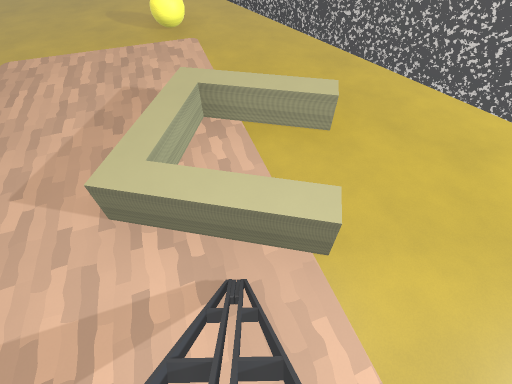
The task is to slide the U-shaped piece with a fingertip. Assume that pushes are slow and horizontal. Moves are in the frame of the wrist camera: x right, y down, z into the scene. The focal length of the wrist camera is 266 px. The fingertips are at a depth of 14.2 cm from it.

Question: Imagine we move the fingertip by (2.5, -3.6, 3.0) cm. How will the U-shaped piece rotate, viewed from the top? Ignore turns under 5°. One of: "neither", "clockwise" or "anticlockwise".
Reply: anticlockwise

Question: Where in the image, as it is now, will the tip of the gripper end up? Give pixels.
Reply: (278, 211)

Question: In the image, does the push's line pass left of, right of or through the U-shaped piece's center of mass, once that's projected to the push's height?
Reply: Right of it

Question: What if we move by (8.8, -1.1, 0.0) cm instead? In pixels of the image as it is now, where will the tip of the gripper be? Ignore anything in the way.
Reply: (401, 262)
